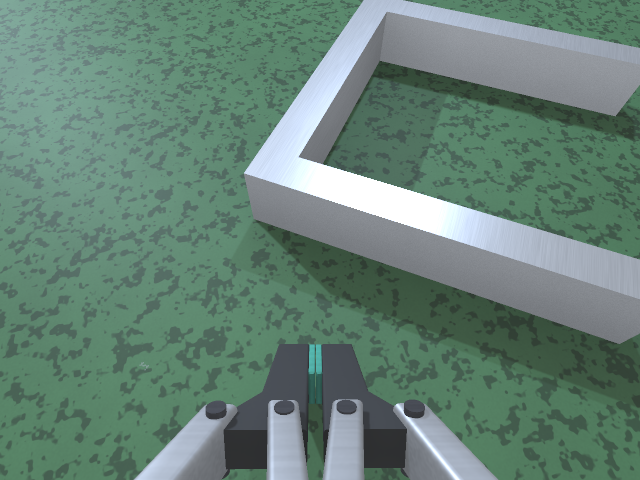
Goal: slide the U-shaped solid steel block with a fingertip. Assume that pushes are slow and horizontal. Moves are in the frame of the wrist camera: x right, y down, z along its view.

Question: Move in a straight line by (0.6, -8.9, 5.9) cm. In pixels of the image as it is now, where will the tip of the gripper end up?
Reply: (330, 126)

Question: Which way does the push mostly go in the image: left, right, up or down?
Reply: up

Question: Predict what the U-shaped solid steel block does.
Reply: It slides, and turns clockwise by about 15° (seen from above).
